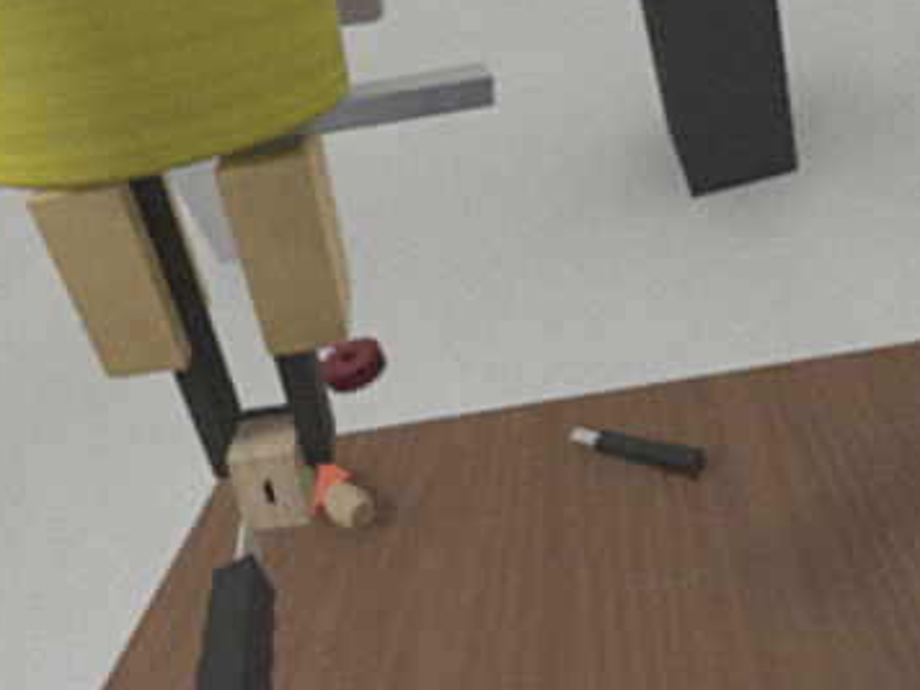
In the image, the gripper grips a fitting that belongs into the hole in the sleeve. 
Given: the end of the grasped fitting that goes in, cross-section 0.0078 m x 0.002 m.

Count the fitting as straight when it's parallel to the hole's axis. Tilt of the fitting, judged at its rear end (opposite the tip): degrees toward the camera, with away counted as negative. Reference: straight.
7°
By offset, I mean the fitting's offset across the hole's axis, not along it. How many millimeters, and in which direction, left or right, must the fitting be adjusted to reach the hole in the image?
1.9 mm, right
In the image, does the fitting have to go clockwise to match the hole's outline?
Yes.
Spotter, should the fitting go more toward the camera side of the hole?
No
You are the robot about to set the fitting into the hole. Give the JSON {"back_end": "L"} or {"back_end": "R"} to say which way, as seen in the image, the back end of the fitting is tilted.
{"back_end": "R"}
